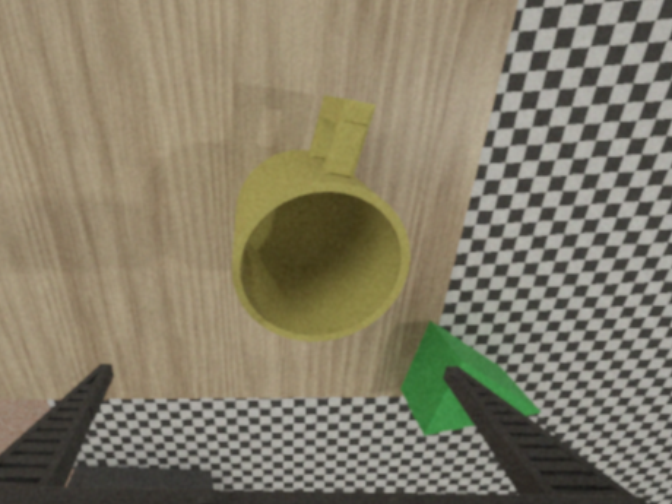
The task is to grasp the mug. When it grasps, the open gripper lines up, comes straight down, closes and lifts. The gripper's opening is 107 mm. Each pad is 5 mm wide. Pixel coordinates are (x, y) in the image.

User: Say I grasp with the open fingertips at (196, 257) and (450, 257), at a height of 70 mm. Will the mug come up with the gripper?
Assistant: Yes
